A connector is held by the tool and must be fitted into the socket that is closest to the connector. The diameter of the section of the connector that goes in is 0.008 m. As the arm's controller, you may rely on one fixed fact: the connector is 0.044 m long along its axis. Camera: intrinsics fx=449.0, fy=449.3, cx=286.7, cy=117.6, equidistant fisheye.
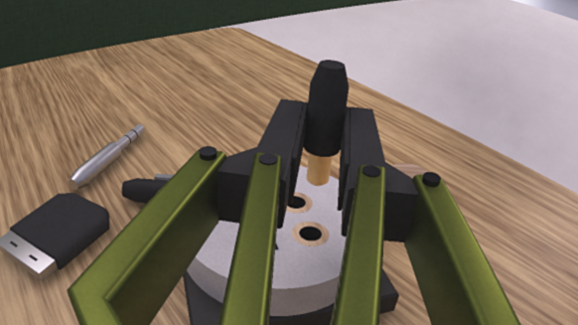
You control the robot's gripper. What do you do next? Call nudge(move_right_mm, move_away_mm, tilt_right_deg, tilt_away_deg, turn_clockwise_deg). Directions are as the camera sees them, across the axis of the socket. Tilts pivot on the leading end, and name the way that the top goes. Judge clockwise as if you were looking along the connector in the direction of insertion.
nudge(0.0, 0.2, 0, 0, 0)

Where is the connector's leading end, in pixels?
(317, 181)

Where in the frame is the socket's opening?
(310, 233)

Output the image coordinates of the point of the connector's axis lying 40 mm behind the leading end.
(330, 75)

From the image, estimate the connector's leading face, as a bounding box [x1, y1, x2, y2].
[309, 177, 325, 186]

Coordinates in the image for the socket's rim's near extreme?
(309, 241)

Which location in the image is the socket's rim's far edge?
(311, 226)

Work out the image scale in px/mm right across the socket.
2.6

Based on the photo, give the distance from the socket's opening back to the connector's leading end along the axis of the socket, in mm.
25 mm

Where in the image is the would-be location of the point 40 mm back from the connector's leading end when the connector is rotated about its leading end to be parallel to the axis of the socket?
(329, 75)

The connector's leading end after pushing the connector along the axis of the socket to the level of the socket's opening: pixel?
(310, 233)
